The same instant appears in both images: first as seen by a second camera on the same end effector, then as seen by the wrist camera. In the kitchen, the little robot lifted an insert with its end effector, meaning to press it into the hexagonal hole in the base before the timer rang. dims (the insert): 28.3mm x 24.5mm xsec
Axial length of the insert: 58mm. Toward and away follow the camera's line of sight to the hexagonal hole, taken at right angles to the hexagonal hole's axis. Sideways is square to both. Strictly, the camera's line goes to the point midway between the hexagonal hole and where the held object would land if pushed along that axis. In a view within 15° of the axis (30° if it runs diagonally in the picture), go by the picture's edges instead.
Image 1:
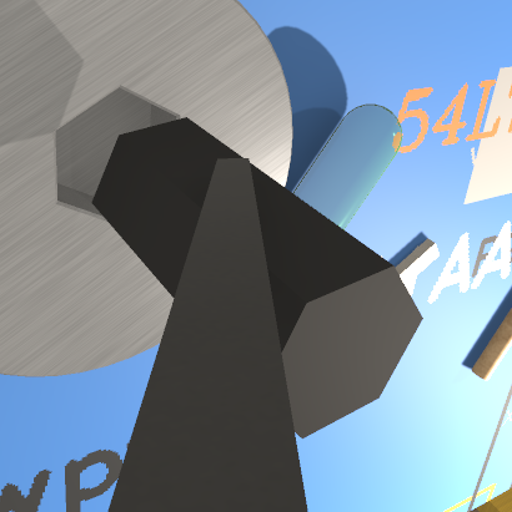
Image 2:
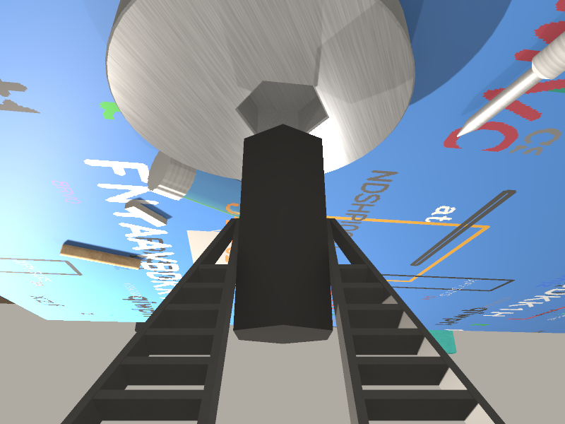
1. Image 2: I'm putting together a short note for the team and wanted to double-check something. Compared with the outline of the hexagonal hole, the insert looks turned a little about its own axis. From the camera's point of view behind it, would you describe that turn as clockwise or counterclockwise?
Clockwise
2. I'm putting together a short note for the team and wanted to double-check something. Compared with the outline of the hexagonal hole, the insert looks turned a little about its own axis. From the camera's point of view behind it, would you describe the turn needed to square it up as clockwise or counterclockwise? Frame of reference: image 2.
Counterclockwise
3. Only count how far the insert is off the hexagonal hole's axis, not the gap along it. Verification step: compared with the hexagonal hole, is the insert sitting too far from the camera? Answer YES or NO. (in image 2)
YES
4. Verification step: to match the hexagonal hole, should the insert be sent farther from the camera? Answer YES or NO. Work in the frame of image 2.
NO
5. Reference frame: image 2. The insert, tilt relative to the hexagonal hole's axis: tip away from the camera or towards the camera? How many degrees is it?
0°
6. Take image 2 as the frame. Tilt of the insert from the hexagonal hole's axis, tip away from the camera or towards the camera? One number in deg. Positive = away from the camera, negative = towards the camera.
0
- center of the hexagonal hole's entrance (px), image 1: (119, 158)
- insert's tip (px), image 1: (159, 182)
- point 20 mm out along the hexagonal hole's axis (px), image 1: (161, 198)
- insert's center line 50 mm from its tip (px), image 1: (310, 321)
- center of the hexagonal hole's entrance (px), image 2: (282, 113)
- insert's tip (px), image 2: (283, 151)
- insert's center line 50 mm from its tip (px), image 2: (283, 303)
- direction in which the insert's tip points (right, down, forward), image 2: [0.00, -0.89, 0.46]
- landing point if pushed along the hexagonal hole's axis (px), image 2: (283, 118)
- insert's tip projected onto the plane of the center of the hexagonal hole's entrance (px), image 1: (129, 155)
